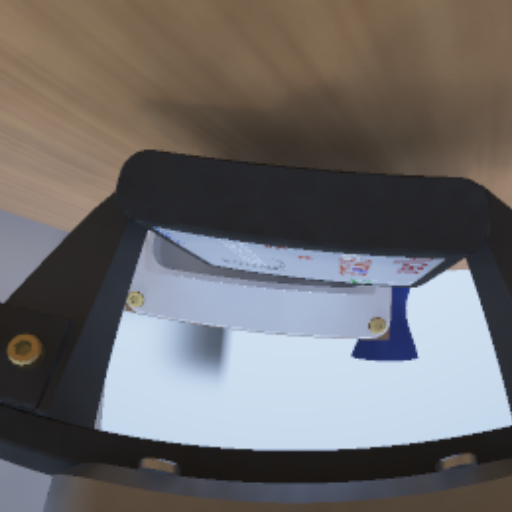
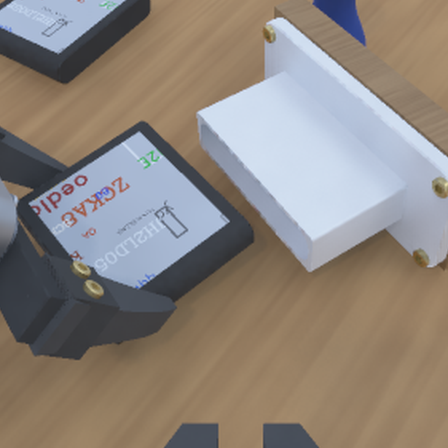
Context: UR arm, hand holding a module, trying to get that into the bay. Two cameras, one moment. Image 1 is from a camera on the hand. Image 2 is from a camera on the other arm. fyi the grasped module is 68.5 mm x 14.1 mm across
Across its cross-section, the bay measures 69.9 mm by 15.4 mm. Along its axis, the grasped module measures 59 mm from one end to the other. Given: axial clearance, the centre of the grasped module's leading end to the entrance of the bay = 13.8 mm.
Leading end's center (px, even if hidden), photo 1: (313, 256)
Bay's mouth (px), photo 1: (260, 257)
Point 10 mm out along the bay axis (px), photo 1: (258, 255)
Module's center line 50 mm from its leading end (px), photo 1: (299, 215)
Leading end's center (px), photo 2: (195, 178)
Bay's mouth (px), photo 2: (250, 187)
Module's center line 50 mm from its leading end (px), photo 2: (82, 256)
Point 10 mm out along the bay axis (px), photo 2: (227, 200)
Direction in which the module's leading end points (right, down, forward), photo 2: [0.77, -0.55, 0.32]
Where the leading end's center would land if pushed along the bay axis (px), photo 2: (226, 162)
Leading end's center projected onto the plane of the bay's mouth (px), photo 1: (311, 259)
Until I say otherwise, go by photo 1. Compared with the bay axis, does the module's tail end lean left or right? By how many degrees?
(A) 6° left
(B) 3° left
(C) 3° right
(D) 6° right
A
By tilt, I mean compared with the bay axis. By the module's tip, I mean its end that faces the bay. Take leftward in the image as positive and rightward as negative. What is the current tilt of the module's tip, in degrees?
-6°
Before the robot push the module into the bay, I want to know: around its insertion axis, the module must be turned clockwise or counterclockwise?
Counterclockwise
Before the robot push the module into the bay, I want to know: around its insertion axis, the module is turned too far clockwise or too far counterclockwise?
Too far clockwise
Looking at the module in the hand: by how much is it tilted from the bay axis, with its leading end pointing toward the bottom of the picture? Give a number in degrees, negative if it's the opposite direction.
5
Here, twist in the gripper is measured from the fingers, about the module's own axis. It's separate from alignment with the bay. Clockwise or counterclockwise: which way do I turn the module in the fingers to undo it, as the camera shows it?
counterclockwise
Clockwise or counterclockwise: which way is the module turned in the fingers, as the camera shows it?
clockwise
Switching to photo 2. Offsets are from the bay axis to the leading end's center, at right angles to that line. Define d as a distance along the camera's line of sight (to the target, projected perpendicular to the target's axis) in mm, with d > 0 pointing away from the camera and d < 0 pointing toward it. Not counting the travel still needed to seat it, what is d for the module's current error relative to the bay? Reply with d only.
10.2
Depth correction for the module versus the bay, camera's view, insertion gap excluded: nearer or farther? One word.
nearer
